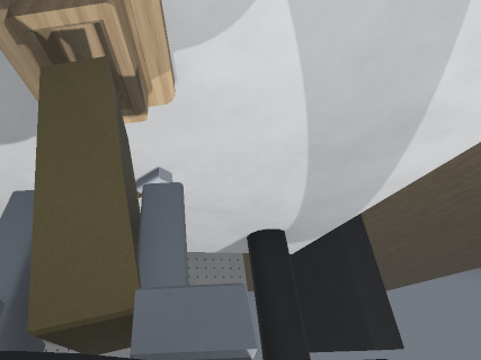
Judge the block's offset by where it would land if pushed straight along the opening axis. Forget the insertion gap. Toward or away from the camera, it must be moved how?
Toward the camera

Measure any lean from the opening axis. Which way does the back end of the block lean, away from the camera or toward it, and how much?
Toward the camera, 9 degrees.

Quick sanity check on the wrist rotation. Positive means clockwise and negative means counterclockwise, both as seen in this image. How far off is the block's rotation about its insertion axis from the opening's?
5°

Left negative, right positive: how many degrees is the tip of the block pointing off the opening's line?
-7°

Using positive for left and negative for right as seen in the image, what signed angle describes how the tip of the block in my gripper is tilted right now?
7°

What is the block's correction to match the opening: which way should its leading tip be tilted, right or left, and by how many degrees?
Right, 7 degrees

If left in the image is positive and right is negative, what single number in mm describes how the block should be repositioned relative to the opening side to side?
+2.0 mm

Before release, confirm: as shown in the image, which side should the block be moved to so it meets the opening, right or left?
Left

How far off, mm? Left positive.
-2.0 mm
